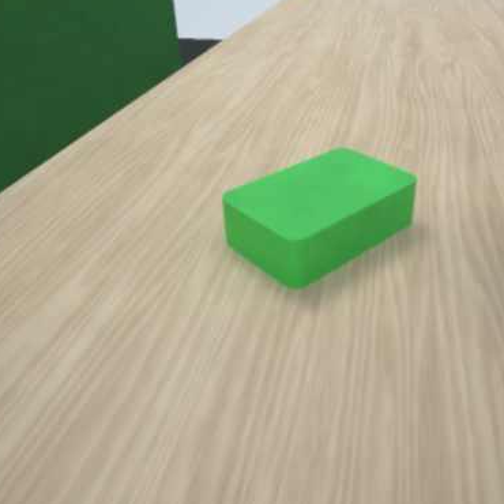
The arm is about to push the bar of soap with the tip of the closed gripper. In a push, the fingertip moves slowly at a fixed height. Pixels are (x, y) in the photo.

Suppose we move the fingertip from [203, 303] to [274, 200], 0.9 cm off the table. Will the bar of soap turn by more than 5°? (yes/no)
yes
